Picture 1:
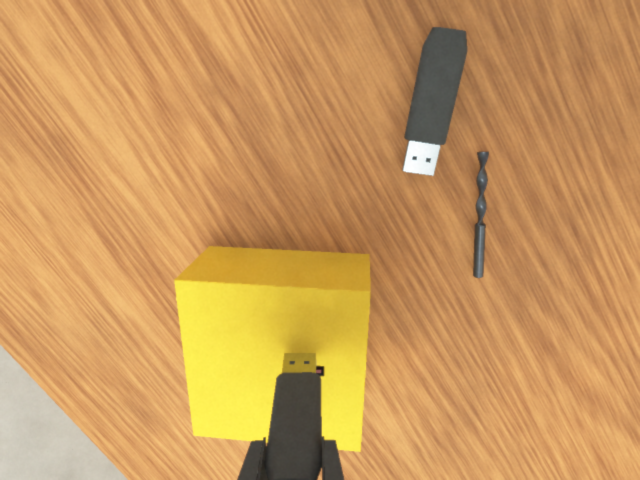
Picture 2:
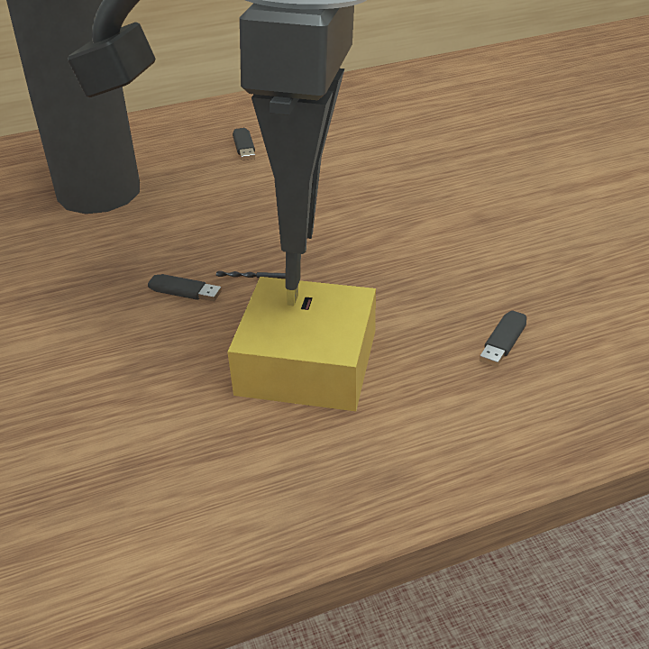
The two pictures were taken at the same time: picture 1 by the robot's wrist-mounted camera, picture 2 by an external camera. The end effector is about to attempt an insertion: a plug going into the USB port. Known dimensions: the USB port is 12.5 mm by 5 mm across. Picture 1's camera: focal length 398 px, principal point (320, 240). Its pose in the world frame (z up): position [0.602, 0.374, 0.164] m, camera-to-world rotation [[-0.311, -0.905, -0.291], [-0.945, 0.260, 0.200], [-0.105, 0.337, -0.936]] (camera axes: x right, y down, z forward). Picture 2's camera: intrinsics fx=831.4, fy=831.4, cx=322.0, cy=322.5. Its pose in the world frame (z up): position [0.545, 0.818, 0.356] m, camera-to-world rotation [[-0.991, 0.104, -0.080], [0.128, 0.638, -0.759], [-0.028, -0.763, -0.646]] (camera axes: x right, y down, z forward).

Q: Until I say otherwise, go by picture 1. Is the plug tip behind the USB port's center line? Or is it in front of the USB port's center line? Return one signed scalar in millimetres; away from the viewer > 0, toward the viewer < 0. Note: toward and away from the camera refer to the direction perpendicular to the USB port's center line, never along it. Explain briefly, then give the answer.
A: Picture 1: leading end at (300, 357), USB port at (308, 370)
Picture 2: leading end at (292, 300), USB port at (306, 303)
Let g be the gap along the axis, d the offset away from picture 1's camera, and s the offset to the right in picture 1
s ≈ -4.2 mm
In picture 1 it looks -3.8 mm out along the axis: 0.62 g + 0.78 d + 0.02 s = -3.8
In picture 2 it looks 2.2 mm out along the axis: 0.78 g - 0.26 d + 0.57 s = 2.2
Solving: g = 3.4 mm, d = -7.5 mm
Final answer: -7.5
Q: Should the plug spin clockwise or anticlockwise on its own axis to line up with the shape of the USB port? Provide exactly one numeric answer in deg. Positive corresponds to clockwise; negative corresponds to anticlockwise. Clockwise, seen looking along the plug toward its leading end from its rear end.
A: +1
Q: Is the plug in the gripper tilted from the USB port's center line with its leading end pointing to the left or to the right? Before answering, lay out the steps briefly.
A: Leading end at (300, 357)
30 mm back along its center line: (296, 421)
If it were straight, that would be at (285, 417)
The difference has a component of 11.3 px to the right
At about 3.27 px/mm, that's 11.3 / 3.27 = 3.5 mm
Its rear end leans asin(3.5 / 30) = 7° that way, so its leading end points to the left
Final answer: left
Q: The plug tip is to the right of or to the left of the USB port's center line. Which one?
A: left
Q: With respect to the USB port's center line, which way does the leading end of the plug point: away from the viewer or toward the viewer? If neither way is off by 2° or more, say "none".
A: none
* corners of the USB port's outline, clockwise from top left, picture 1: (292, 363), (324, 366), (324, 376), (292, 374)
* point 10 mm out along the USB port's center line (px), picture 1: (305, 387)
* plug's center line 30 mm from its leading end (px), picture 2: (293, 257)
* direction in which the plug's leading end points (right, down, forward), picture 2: [-0.03, 0.82, 0.57]
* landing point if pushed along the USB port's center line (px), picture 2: (292, 304)
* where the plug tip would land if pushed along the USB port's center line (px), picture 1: (301, 352)
